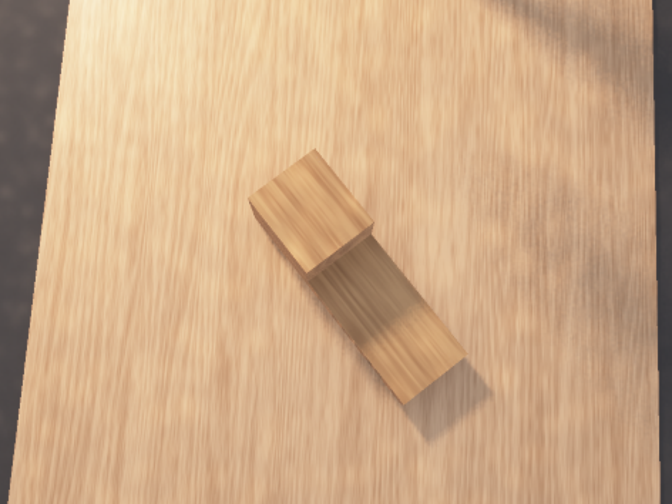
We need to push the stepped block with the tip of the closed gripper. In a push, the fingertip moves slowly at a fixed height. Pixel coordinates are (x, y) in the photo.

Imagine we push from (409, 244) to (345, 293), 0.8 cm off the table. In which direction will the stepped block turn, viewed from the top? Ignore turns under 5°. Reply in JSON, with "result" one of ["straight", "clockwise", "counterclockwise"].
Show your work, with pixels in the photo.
In the photo, it goes mostly left.
The center of mass is at (338, 255).
The push's line passes below the center of mass.
Pushing left, below the center of mass, turns it clockwise.
Answer: {"result": "clockwise"}
